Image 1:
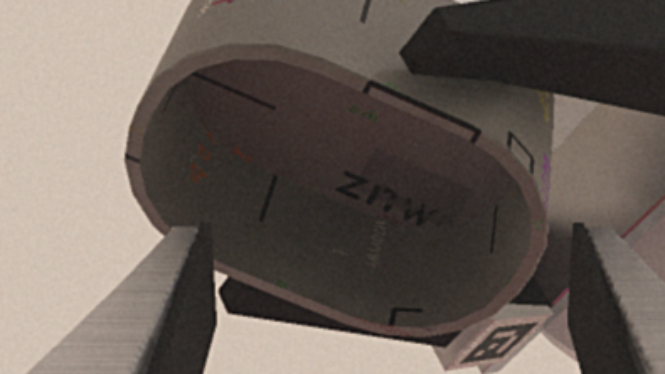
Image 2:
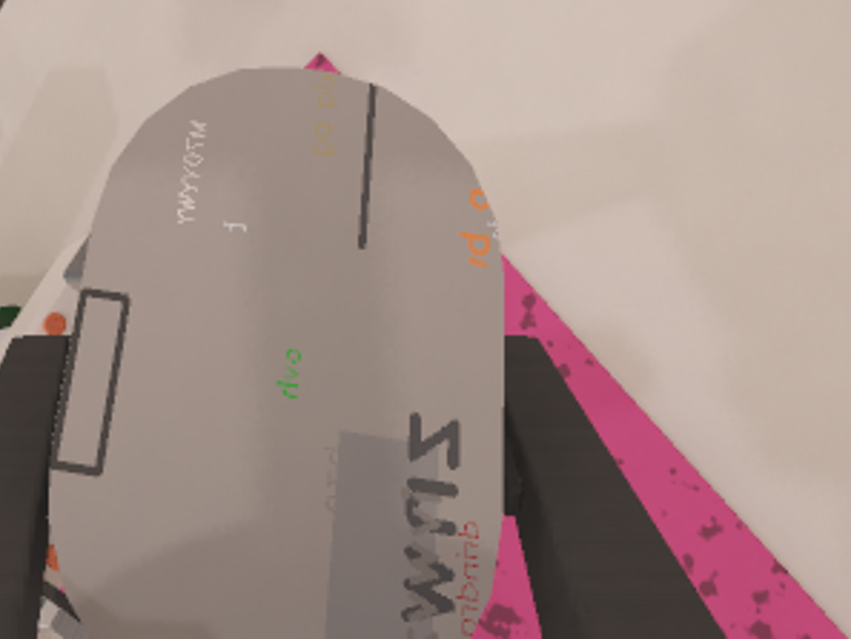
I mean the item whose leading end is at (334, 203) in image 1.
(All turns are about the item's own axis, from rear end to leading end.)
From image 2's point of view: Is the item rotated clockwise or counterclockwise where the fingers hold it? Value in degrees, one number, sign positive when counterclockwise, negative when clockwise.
-8.1
